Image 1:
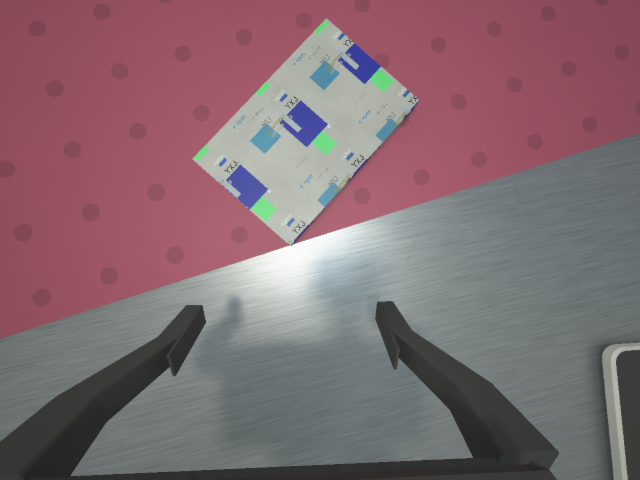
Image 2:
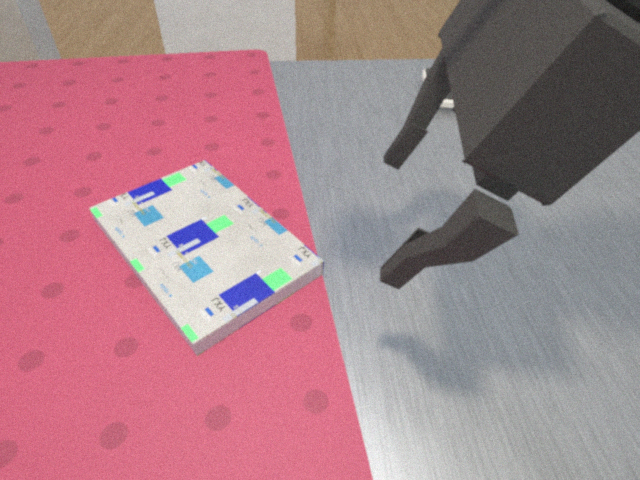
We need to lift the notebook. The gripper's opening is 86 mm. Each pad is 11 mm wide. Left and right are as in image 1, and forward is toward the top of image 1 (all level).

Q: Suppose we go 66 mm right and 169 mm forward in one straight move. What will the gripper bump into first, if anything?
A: Nothing
